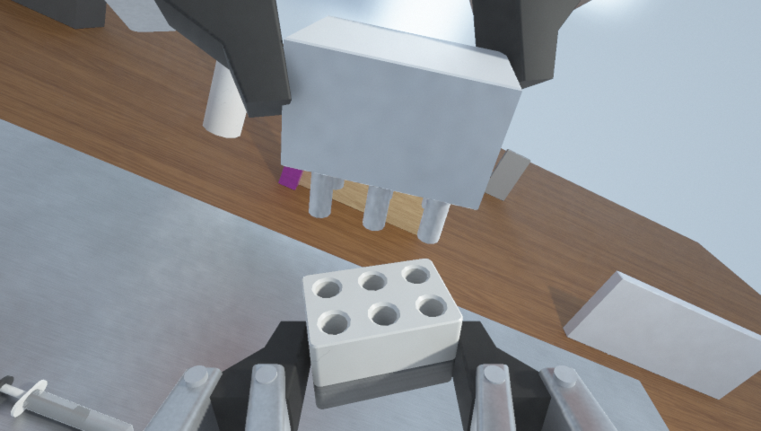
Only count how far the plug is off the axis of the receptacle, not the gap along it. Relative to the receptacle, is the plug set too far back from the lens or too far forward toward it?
Too far back from the lens, 3.6 mm.
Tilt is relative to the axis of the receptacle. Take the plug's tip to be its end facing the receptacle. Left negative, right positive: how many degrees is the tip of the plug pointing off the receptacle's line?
-8°
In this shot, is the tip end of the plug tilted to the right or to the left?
It's tilted to the left.
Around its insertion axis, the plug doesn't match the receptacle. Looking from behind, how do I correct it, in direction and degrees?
Counter-clockwise by 23°
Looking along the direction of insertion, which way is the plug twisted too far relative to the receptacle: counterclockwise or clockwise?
clockwise
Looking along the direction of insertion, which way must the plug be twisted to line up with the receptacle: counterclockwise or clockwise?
counterclockwise
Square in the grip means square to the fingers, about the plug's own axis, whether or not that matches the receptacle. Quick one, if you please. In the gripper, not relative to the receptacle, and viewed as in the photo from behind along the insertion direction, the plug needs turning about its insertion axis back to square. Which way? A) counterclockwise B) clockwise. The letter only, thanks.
A
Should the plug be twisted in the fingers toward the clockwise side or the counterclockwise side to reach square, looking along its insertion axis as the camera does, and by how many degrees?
the counterclockwise side, 28 degrees
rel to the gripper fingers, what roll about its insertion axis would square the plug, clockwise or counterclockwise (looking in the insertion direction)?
counterclockwise
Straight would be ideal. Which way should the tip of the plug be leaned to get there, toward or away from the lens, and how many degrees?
Toward the lens, 3°
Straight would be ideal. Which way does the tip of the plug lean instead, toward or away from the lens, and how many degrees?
Away from the lens, 3°
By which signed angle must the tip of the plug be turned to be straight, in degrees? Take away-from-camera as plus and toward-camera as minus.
-3°
